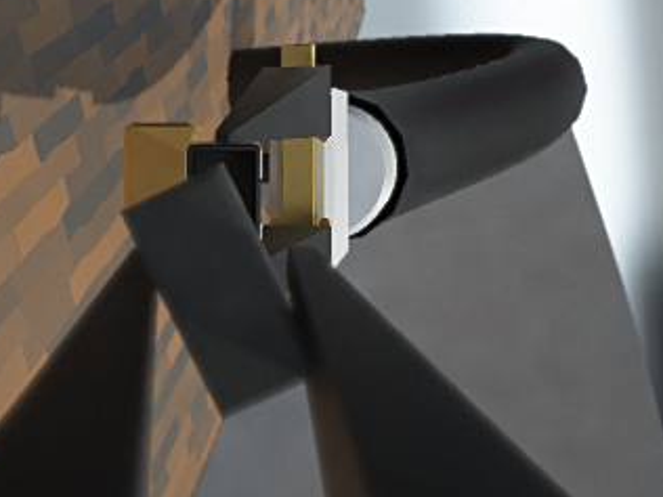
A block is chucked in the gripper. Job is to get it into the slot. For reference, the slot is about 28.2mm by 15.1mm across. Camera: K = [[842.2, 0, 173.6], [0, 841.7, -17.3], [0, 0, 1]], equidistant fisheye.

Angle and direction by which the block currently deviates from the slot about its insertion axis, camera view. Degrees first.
26.3° counterclockwise
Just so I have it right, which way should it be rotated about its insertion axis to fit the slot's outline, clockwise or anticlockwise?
Clockwise
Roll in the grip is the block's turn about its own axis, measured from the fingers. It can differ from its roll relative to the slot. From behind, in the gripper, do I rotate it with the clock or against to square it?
with
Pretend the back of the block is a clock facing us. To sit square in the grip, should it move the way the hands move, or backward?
It should move the way the hands move, 25.8°.
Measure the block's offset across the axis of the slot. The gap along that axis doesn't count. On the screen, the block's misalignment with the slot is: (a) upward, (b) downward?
(b) downward
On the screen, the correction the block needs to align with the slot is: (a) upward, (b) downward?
(a) upward
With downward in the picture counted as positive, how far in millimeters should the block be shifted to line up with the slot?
-2.1 mm
